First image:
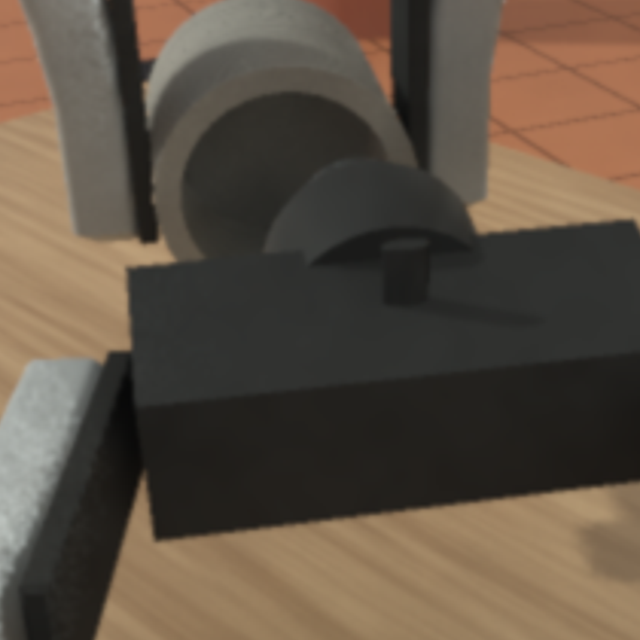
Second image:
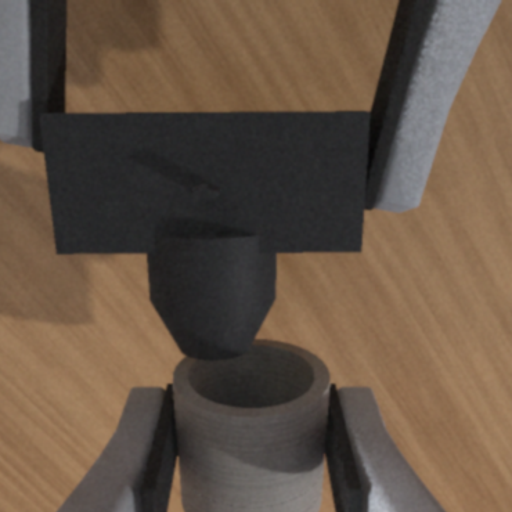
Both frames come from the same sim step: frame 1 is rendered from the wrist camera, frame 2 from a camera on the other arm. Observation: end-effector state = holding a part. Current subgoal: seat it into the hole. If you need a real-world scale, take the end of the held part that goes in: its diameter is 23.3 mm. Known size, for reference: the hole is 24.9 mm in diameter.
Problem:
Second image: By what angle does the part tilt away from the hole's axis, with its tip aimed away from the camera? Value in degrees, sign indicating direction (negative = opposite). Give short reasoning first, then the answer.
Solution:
Tip at (214, 348)
30 mm back along its center line: (209, 184)
If it were straight, that would be at (209, 189)
The difference has a component of 6.5 px away from the camera
At about 1.51 px/mm, that's 6.5 / 1.51 = 4.3 mm
Its rear end leans asin(4.3 / 30) = 8° that way, so its tip points towards the camera
Final answer: -8
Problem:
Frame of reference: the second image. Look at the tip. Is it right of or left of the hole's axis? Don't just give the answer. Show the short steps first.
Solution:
Tip at (214, 348), hole at (251, 373)
Gap along the axis ≈ 5.6 mm
Pushed straight in, it lands at (215, 374)
Its miss has a component of 35.7 px left
Scale that way ≈ 5.11 px/mm
Offset = 35.7 / 5.11 = 7.0 mm
Final answer: left
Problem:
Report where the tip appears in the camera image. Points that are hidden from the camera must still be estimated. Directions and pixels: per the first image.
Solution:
(355, 208)
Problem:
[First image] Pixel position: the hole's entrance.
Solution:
(288, 195)
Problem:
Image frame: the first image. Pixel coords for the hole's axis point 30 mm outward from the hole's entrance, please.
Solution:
(322, 312)
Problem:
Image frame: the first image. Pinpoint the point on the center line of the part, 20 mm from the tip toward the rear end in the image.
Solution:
(386, 309)
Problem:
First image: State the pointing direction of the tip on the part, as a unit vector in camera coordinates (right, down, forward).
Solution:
[-0.18, -0.62, 0.77]
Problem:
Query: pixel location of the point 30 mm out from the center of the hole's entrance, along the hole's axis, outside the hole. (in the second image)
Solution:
(251, 222)
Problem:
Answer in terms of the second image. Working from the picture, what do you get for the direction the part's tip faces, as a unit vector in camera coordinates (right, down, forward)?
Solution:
[0.01, 0.92, 0.40]
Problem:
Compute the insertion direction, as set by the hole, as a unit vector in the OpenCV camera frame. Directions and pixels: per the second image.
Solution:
[0.00, 0.85, 0.53]
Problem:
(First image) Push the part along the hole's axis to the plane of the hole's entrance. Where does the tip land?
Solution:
(348, 189)
